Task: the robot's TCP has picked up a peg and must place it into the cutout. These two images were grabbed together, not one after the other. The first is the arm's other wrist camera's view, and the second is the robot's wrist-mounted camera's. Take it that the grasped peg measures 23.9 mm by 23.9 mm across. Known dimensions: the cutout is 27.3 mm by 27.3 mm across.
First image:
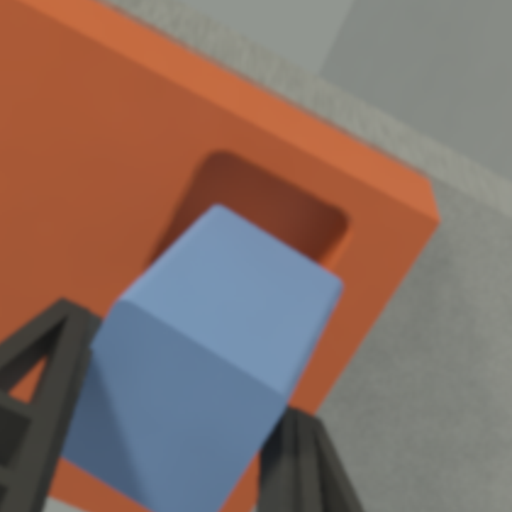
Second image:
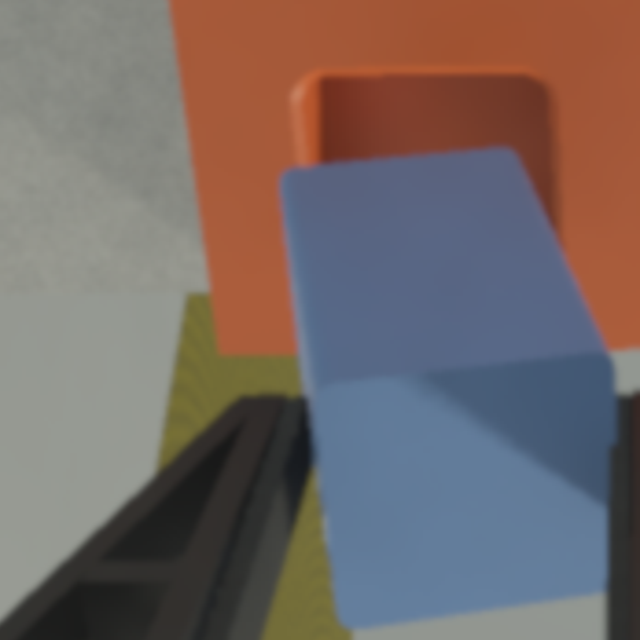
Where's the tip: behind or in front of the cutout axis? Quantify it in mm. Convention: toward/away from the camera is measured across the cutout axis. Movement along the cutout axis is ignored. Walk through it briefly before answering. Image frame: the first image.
The first image: tip at (244, 304), cutout at (247, 250)
The second image: tip at (408, 265), cutout at (431, 192)
Let g be the gap along the axis, d the offset away from the first image's camera, and s the offset to the right in the first image
s ≈ 0.2 mm
In the first image it looks 8.4 mm out along the axis: 0.41 g + 0.91 d = 8.4
In the second image it looks 7.8 mm out along the axis: 0.4 g - 0.69 d + 0.6 s = 7.8
Solving: g = 19.8 mm, d = 0.3 mm
So: Behind, 0.3 mm
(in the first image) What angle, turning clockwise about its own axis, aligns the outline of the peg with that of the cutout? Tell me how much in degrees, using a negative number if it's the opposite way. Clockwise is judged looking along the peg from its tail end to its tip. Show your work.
Across its tip, its midline runs from (179, 264) to (309, 344)
Matched to the cutout, that would run from (179, 264) to (309, 343)
So it's rolled about 0°
So: 0
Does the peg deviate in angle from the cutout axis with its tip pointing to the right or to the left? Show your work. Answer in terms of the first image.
Tip at (244, 304)
30 mm back along its center line: (191, 377)
If it were straight, that would be at (236, 405)
The difference has a component of 46.2 px to the left
At about 7.48 px/mm, that's 46.2 / 7.48 = 6.2 mm
Its tail end leans asin(6.2 / 30) = 12° that way, so its tip points to the right
So: Right
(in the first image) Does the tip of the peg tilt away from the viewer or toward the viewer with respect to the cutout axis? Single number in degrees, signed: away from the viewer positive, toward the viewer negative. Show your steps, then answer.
Tip at (244, 304)
30 mm back along its center line: (191, 377)
If it were straight, that would be at (236, 405)
The difference has a component of 20.5 px toward the viewer
At about 6.37 px/mm, that's 20.5 / 6.37 = 3.2 mm
Its tail end leans asin(3.2 / 30) = 6° that way, so its tip points away from the viewer
So: 6
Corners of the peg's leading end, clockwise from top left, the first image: (214, 201), (347, 283), (272, 401), (145, 323)
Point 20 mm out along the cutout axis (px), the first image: (242, 303)
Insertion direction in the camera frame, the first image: [-0.02, -0.48, 0.88]
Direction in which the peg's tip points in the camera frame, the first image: [0.18, -0.36, 0.92]
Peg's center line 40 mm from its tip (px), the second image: (466, 468)
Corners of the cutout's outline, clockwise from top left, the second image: (296, 78), (548, 75), (557, 299), (321, 302)
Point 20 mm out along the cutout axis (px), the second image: (411, 268)
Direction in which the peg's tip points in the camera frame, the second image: [-0.24, -0.48, 0.85]
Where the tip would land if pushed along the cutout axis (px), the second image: (428, 190)
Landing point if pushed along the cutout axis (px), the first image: (248, 252)
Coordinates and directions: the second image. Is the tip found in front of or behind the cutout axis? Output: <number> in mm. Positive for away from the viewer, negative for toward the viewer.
-0.1
